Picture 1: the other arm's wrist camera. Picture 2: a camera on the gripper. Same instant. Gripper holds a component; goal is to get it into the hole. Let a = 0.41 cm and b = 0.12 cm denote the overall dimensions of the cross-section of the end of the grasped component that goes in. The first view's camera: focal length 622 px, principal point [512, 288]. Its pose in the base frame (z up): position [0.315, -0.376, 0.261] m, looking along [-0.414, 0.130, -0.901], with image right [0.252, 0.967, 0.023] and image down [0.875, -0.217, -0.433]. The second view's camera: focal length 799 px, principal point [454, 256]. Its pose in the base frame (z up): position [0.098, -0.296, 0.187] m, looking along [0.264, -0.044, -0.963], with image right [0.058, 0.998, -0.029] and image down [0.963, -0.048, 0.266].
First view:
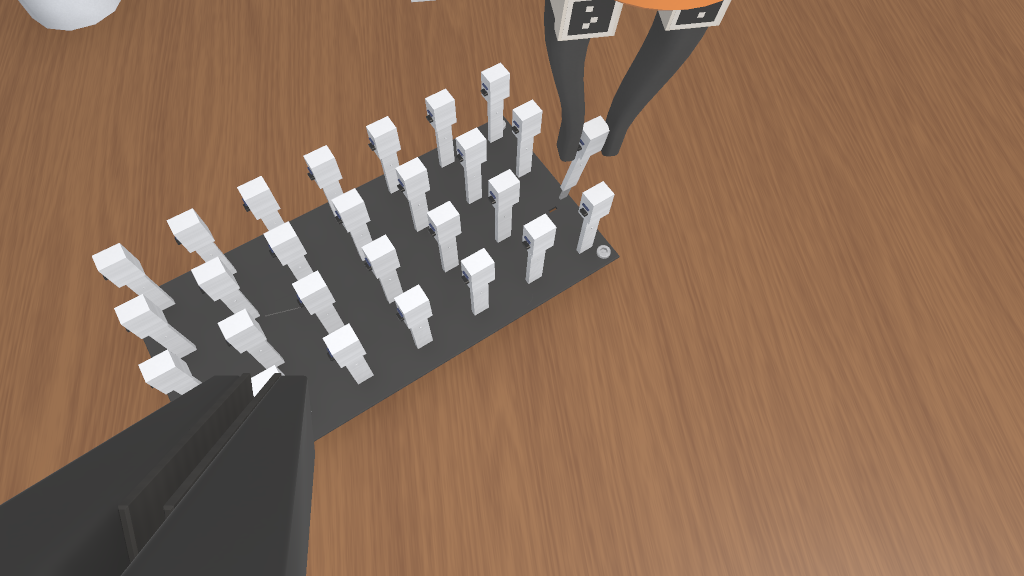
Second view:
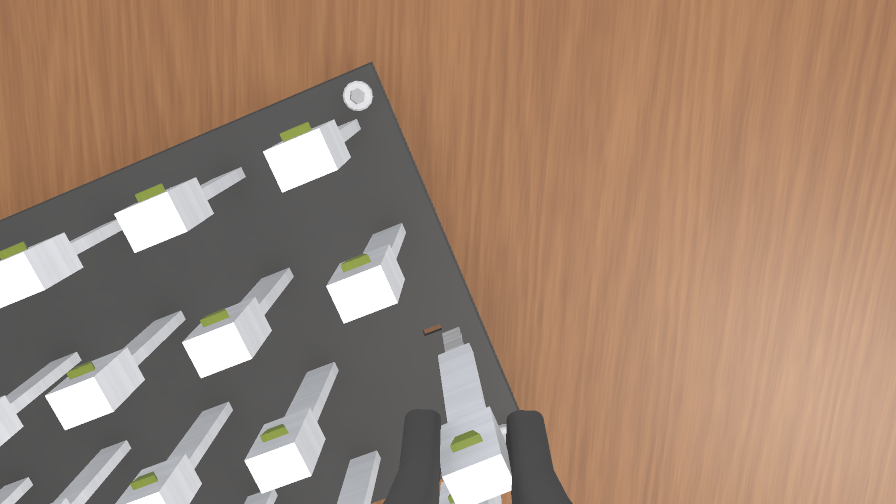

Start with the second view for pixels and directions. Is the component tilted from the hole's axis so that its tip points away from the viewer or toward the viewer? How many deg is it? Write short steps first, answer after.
If it were straight, the component would be seen about 21° from end-on
It's seen about 27° from end-on
Its back end leans 27 - 21 = 6° away from the viewer, so its tip points toward the viewer
So: 6° toward

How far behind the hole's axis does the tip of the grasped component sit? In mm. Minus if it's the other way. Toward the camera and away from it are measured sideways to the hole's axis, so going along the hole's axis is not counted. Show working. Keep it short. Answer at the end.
The second view: tip at [451, 332], hole at [432, 330]
The first view: tip at [562, 197], hole at [552, 209]
Let g be the gap along the axis, d the offset away from the second view's camera, and s the offset to the right in the second view
s ≈ 4.5 mm
In the second view it looks -0.2 mm out along the axis: 0.36 g + 0.93 d - 0.03 s = -0.2
In the first view it looks 6.3 mm out along the axis: 0.55 g - 0.81 d + 0.19 s = 6.3
Solving: g = 6.2 mm, d = -2.5 mm
So: -2.5

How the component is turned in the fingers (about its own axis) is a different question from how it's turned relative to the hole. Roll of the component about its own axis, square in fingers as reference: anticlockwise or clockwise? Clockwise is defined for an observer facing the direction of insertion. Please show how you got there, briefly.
Across its tip, its midline runs from [443, 335] to [459, 328]
Square in the fingers, that would run from [442, 332] to [460, 331]
So it's rolled about 23° anticlockwise
So: Anticlockwise

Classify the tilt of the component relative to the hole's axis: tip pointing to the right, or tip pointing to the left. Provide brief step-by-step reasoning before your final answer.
Tip at [451, 332]
50 mm back along its center line: [476, 464]
If it were straight, that would be at [441, 439]
The difference has a component of 38.1 px to the right
At about 5.96 px/mm, that's 38.1 / 5.96 = 6.4 mm
Its back end leans asin(6.4 / 50) = 7° that way, so its tip points to the left
So: Left
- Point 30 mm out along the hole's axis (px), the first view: [558, 171]
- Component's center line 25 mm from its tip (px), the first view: [576, 168]
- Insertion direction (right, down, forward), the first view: [-0.02, 0.43, 0.90]
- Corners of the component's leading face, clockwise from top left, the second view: [442, 333], [458, 326], [460, 331], [444, 337]
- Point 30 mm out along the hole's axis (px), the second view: [423, 383]
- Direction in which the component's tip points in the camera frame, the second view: [-0.09, -0.36, 0.93]
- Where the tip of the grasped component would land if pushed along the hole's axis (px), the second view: [452, 322]
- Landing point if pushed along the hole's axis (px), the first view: [561, 204]

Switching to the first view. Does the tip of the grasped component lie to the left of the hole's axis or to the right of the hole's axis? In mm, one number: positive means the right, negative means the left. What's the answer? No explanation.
3.8
